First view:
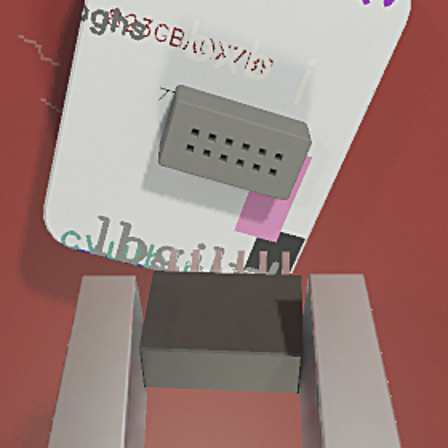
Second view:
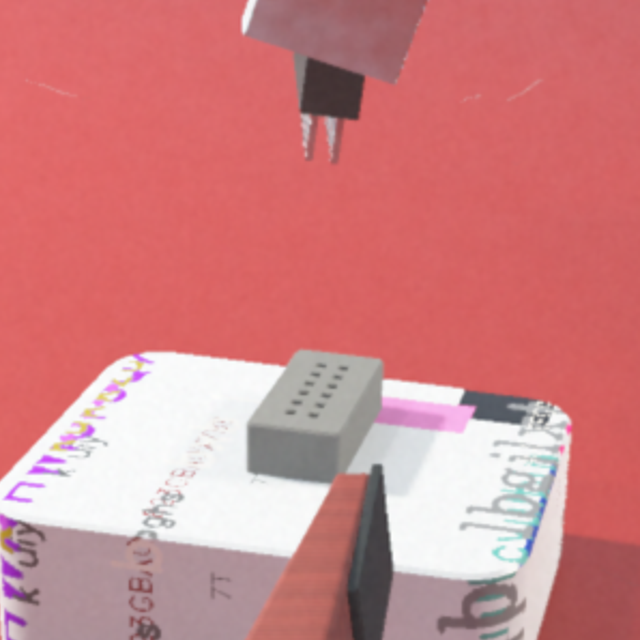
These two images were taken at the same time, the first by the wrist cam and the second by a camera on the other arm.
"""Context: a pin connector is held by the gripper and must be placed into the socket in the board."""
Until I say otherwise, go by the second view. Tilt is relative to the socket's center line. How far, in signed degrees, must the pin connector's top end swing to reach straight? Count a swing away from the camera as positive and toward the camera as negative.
+4°
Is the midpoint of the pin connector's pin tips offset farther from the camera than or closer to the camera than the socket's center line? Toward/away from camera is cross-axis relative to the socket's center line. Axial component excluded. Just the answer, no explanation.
closer
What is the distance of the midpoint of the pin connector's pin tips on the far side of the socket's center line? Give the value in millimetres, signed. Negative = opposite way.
-2.1
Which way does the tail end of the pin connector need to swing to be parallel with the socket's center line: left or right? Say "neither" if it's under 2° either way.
left
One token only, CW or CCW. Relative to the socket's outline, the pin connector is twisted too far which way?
CCW
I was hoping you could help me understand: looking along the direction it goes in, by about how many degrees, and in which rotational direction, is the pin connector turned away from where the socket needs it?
18° counterclockwise
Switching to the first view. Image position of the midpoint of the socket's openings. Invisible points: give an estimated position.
x=234, y=153
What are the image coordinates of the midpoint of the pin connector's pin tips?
x=230, y=261
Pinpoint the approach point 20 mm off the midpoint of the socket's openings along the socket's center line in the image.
x=238, y=202
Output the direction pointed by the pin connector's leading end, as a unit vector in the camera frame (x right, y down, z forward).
[0.08, -0.72, 0.69]
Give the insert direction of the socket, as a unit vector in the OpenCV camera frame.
[-0.01, -0.64, 0.77]
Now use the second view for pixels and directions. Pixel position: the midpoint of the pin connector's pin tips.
x=318, y=137
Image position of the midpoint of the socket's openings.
x=317, y=389
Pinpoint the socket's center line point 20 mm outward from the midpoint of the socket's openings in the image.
x=320, y=266
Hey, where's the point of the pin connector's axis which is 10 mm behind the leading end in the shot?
x=327, y=70
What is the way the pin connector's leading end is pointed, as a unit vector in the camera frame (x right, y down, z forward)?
[-0.20, 0.87, 0.45]
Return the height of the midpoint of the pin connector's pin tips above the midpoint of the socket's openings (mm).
40.5 mm
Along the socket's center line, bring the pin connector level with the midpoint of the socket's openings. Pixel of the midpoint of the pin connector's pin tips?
x=313, y=395
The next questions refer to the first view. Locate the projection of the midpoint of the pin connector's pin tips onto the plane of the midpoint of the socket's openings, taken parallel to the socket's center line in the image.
x=224, y=150
